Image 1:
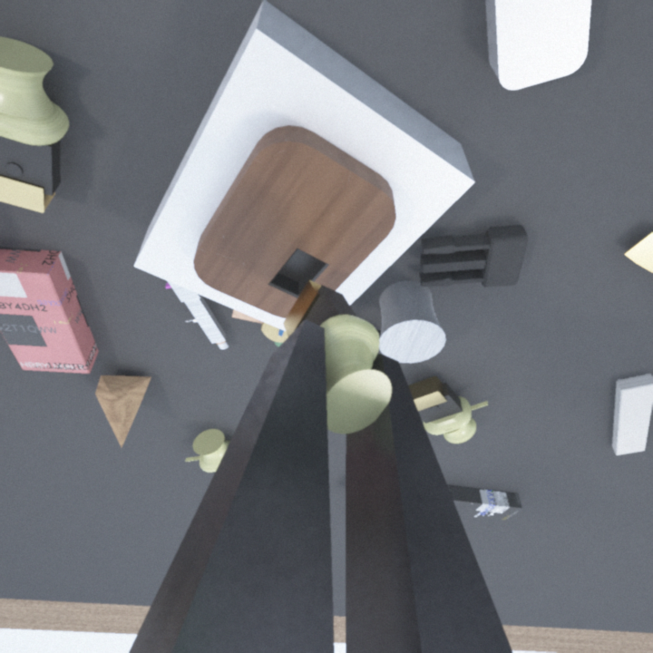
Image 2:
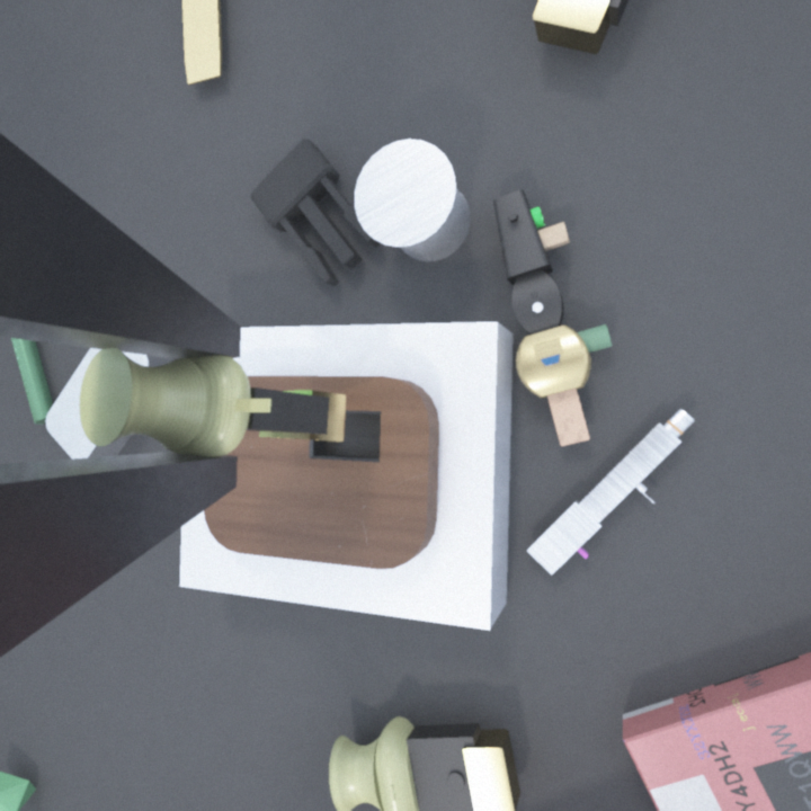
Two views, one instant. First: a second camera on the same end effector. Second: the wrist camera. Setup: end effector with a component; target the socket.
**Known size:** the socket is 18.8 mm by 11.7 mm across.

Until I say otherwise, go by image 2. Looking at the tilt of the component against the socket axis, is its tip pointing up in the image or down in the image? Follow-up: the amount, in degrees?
5 deg down
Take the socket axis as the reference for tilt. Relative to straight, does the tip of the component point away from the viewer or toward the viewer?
toward
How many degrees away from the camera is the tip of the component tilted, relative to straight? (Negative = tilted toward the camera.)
-21°
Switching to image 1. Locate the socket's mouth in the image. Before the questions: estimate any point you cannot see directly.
(298, 274)
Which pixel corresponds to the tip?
(308, 306)
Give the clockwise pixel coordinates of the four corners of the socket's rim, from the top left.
(297, 250), (326, 265), (298, 297), (270, 284)
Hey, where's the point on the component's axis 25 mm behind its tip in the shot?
(328, 346)
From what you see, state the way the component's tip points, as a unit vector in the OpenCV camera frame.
[-0.27, -0.51, 0.82]
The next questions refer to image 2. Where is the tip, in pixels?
(320, 417)
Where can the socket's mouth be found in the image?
(344, 435)
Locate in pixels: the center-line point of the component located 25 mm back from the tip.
(231, 409)
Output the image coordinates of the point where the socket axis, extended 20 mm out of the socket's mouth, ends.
(308, 437)
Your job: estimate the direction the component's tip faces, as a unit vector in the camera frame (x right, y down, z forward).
[0.65, 0.09, 0.76]
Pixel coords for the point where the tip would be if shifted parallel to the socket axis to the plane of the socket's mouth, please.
(343, 417)
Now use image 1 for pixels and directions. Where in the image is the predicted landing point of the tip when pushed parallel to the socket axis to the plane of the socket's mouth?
(309, 279)
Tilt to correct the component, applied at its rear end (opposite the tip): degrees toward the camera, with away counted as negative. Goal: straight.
-17°
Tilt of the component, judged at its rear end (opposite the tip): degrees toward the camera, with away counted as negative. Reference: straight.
17°
